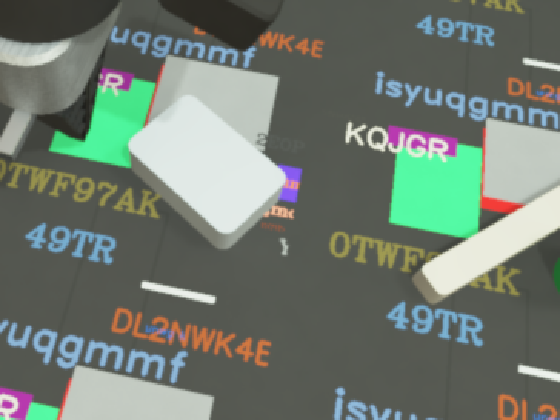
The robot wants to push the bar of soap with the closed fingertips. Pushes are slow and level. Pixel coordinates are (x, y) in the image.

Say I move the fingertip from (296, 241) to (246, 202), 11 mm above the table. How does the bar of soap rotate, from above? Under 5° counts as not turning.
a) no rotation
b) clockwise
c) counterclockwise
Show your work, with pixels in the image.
In the image, it goes mostly left.
The center of mass is at (205, 171).
The push's line passes through the center of mass.
Pushing left, through the center of mass, slides it with almost no turn.
Answer: a
